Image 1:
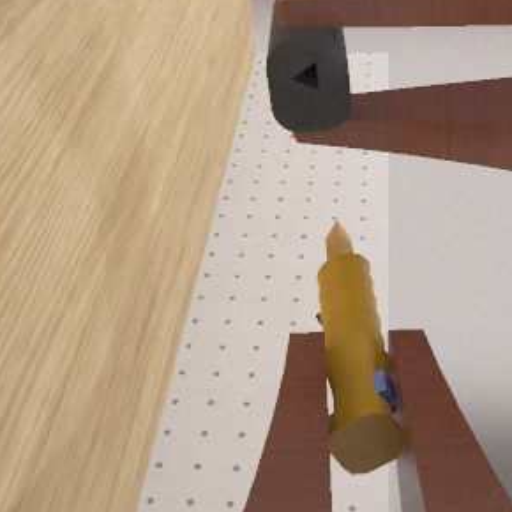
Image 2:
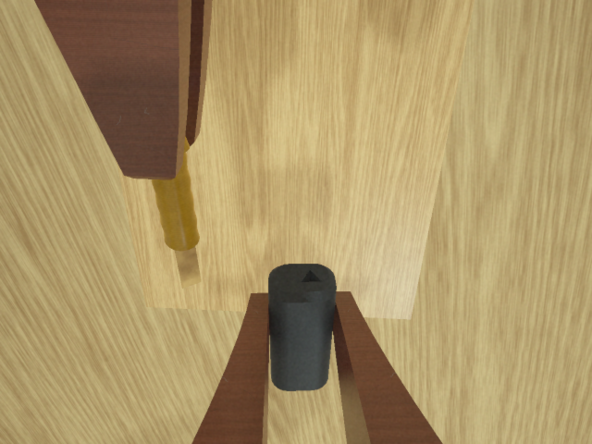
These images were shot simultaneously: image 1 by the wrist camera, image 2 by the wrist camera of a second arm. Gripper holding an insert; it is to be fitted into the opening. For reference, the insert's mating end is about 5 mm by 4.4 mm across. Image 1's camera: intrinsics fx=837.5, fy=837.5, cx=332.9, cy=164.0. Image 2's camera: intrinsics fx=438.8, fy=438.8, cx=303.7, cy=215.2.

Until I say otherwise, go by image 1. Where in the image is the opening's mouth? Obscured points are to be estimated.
(308, 77)
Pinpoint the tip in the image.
(337, 231)
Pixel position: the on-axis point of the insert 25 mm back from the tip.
(348, 307)
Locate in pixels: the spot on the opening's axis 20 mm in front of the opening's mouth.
(309, 120)
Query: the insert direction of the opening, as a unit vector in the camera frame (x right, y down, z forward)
[-0.03, -0.43, 0.90]
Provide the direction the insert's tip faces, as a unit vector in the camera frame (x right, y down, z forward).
[-0.06, -0.43, 0.90]
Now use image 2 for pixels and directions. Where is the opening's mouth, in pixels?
(310, 277)
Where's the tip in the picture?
(190, 281)
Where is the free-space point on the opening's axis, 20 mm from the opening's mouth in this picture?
(313, 216)
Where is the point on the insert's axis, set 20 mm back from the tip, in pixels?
(178, 220)
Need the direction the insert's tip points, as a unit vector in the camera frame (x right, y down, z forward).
[-0.03, 0.80, 0.60]
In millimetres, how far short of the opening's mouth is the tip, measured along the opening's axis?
1.1 mm
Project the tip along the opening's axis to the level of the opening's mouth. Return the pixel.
(190, 285)
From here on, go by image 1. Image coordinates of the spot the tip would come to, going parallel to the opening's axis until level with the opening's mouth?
(337, 228)
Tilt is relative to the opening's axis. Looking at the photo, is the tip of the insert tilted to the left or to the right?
To the left.
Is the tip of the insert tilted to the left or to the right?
The tip is tilted to the left.
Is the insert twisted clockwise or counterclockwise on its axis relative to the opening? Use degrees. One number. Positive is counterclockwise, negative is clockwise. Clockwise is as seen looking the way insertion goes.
+26
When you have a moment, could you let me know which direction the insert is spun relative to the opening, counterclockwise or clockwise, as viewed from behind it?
Counterclockwise
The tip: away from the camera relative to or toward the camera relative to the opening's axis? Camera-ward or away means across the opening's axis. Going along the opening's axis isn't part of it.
Away
